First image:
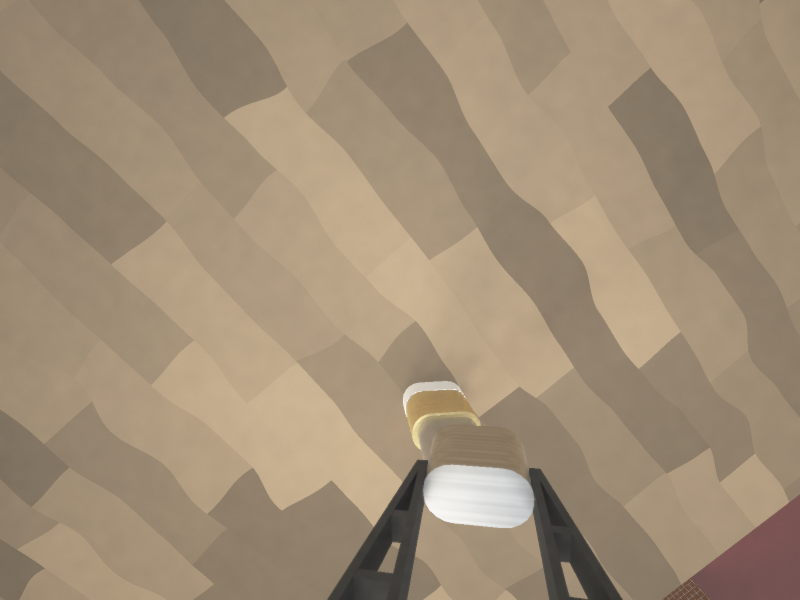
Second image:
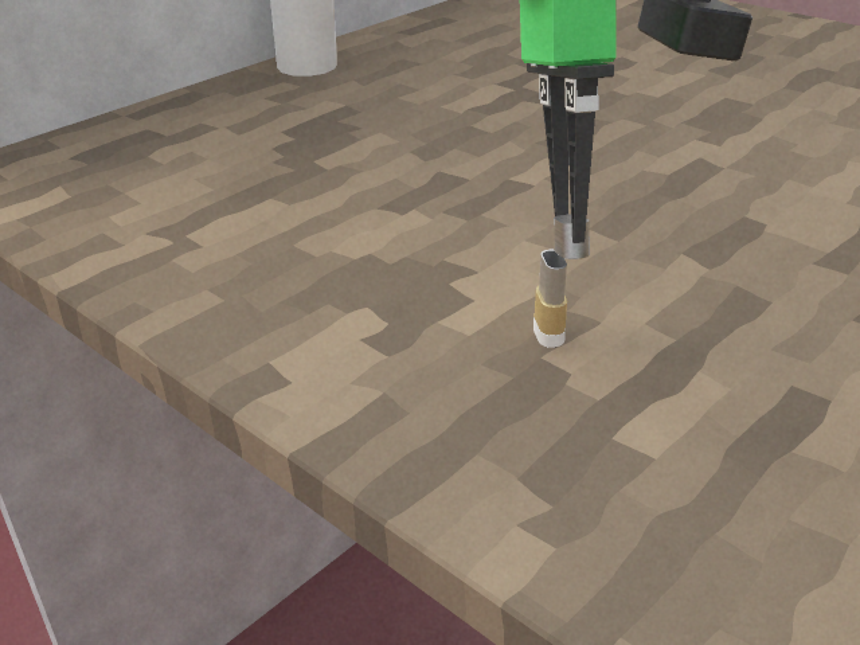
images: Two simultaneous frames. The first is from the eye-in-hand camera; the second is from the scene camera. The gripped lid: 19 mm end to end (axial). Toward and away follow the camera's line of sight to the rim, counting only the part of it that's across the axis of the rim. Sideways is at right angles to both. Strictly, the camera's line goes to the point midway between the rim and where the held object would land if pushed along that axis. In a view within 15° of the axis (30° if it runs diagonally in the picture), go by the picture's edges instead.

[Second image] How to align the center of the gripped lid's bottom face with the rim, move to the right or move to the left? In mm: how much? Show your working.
Leading end at [572, 253], rim at [553, 259]
Gap along the axis ≈ 3.8 mm
Pushed straight on, it lands at [571, 259]
Its miss has a component of 17.7 px to the right
Scale that way ≈ 1.81 px/mm
Offset = 17.7 / 1.81 = 9.8 mm
Final answer: left, 9.8 mm
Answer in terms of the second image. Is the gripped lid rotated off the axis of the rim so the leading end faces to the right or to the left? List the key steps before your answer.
Leading end at [572, 253]
10 mm back along its center line: [571, 236]
If it were straight, that would be at [573, 237]
The difference has a component of 1.7 px to the left
At about 1.84 px/mm, that's 1.7 / 1.84 = 0.9 mm
Its back end leans asin(0.9 / 10) = 5° that way, so its leading end points to the right
Final answer: right
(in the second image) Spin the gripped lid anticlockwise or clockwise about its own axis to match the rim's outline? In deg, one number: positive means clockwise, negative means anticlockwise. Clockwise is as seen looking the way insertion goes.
1
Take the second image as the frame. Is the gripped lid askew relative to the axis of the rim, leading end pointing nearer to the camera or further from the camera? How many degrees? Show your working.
If it were straight, the gripped lid would be seen about 60° from end-on
It's seen about 76° from end-on
Its back end leans 76 - 60 = 16° further from the camera, so its leading end points nearer to the camera
Final answer: nearer, 16°
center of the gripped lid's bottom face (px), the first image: [477, 450]
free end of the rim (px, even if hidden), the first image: [465, 473]
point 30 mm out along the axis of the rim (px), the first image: [500, 555]
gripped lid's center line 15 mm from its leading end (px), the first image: [477, 484]
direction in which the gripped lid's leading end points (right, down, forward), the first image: [0.19, -0.19, 0.96]
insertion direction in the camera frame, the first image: [-0.11, -0.19, 0.98]
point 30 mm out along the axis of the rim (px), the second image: [557, 211]
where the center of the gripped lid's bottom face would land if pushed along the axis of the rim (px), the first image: [473, 443]
